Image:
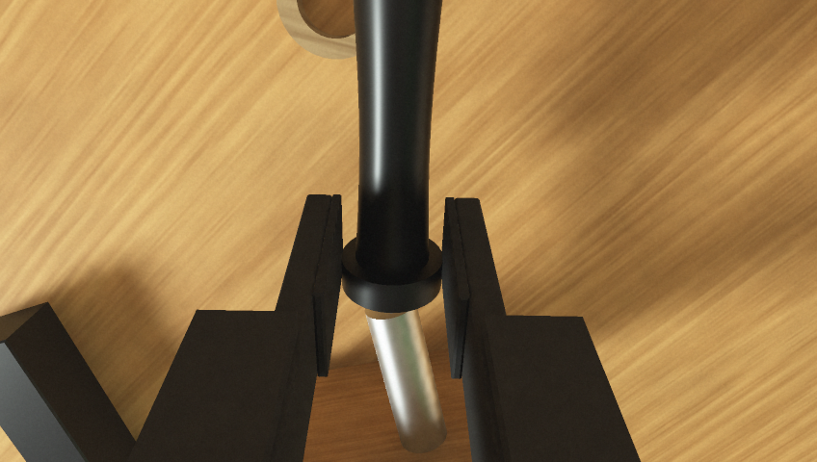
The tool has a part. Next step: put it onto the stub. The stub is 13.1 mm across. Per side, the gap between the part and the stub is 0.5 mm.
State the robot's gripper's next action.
Swing the part's tail end 12 degrees left and 11 degrees to the far side, pivoting on its leading end. Shift the part 1.8 mm left. Then push it straight on.
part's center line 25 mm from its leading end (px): [393, 193]
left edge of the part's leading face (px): [342, 286]
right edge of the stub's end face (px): [415, 298]
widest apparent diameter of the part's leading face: 99 px
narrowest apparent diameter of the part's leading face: 58 px
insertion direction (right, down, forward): [0.21, 0.90, 0.38]
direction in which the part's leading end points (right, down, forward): [-0.03, 0.86, 0.52]
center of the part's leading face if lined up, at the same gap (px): [384, 284]
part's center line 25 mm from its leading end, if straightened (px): [368, 188]
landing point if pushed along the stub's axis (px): [396, 303]
